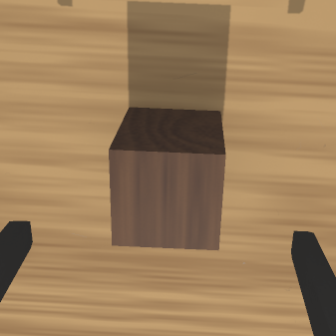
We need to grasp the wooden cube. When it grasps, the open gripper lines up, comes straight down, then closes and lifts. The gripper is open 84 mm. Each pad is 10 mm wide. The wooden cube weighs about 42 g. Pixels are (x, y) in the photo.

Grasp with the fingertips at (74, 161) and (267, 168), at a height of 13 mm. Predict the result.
It's held firmly, and lifts cleanly.
